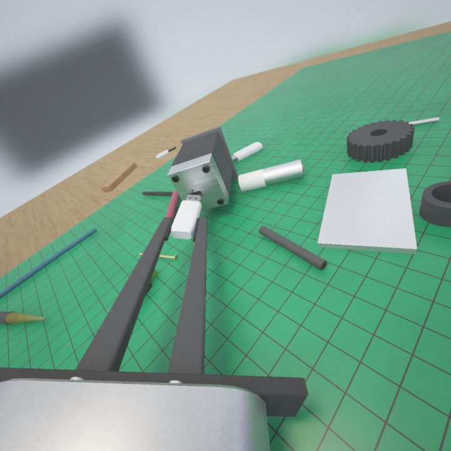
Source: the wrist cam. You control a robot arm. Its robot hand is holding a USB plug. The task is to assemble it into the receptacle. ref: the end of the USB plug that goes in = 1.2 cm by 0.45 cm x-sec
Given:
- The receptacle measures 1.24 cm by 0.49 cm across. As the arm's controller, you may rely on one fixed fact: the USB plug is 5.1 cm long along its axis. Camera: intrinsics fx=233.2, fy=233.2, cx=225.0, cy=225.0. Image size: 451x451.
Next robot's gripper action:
Turn the USB plug 22° counterclockwise, as seen from its tail end. Then slide it straight in.

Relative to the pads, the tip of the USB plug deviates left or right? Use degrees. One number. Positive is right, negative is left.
5

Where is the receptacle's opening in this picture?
(194, 194)

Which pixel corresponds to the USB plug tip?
(194, 196)

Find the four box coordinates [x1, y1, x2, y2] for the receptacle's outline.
[187, 191, 202, 198]

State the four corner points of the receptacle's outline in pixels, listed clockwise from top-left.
(187, 194), (199, 191), (202, 195), (190, 198)

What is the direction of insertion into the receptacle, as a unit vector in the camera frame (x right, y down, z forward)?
[0.07, -0.65, 0.76]

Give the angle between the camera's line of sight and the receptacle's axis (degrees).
35

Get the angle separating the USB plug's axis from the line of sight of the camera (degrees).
37

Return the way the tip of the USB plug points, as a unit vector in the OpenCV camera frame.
[0.10, -0.66, 0.74]

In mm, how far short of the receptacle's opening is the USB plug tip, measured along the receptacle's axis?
2.9 mm

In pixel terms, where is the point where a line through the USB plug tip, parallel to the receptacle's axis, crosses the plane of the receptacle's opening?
(195, 195)
